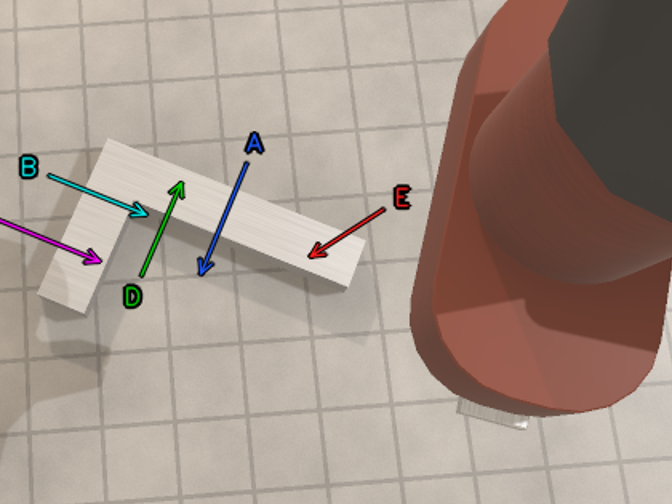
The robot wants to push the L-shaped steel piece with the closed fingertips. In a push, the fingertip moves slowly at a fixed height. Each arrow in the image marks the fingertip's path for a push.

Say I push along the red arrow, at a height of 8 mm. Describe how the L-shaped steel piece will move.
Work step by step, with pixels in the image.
The push goes from [383, 209] to [310, 256].
In the image, it goes mostly left.
The center of mass is at [183, 225].
The push's line passes below the center of mass.
Pushing left, below the center of mass, turns it clockwise.
Answer: It slides, and turns clockwise by about 15° (seen from above).
